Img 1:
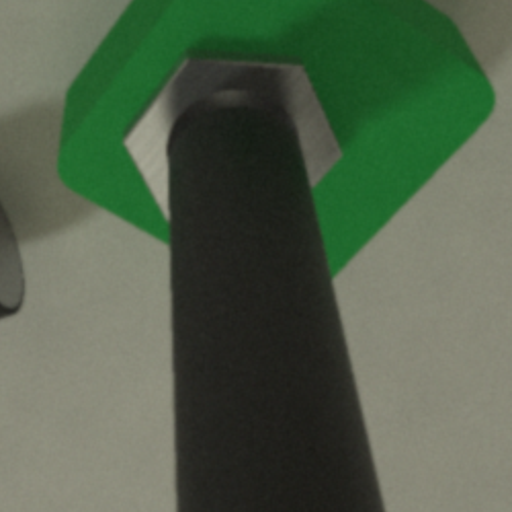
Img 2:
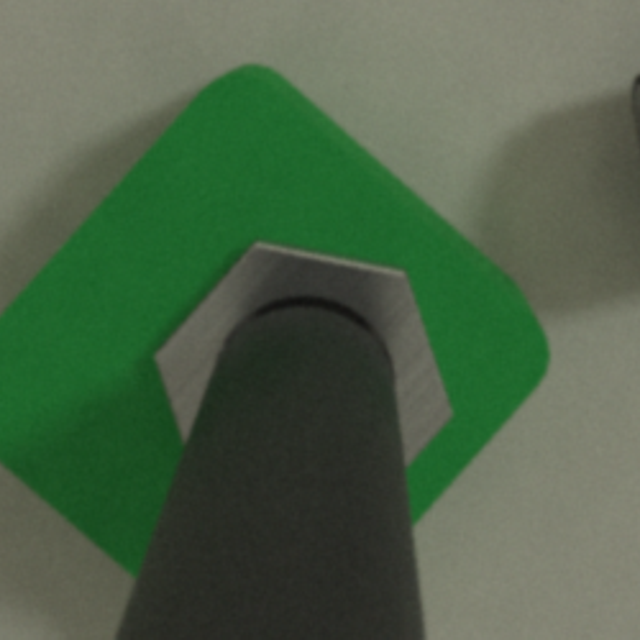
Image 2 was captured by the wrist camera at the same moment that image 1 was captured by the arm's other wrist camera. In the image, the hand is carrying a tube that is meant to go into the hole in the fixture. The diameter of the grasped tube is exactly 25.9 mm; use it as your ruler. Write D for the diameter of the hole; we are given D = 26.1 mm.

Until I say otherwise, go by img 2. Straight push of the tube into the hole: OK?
Yes. It's lined up and straight, so guide it straight in.
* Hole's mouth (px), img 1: (232, 149)
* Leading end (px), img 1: (235, 166)
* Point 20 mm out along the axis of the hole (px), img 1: (240, 206)
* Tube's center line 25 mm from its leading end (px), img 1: (245, 243)
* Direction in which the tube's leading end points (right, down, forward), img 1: [0.03, -0.53, 0.85]
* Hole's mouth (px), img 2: (303, 387)
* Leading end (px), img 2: (301, 401)
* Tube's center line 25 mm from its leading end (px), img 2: (294, 463)
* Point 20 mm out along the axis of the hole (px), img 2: (297, 432)
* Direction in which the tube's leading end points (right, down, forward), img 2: [-0.04, -0.02, 1.00]
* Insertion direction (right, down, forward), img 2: [-0.04, -0.02, 1.00]
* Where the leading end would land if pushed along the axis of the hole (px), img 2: (303, 387)
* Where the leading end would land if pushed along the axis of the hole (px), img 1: (232, 149)
